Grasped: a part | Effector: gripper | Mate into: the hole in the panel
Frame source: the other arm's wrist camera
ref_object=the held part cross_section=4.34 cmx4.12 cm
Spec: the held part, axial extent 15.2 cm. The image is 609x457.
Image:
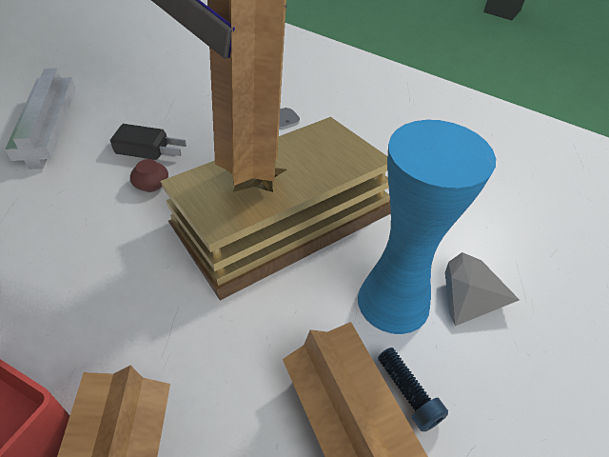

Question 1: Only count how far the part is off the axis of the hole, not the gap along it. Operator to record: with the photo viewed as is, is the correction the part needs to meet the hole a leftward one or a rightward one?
Rightward

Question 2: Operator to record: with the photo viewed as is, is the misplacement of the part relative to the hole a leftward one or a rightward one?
Leftward

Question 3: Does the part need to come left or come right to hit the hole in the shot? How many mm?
Right, 4 mm

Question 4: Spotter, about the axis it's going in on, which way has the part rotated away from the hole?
Counterclockwise

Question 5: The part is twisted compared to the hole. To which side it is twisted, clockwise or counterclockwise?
Counterclockwise

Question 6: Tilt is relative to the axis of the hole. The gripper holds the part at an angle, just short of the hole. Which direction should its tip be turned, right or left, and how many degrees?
Right, 6 degrees

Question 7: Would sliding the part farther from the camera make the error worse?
No
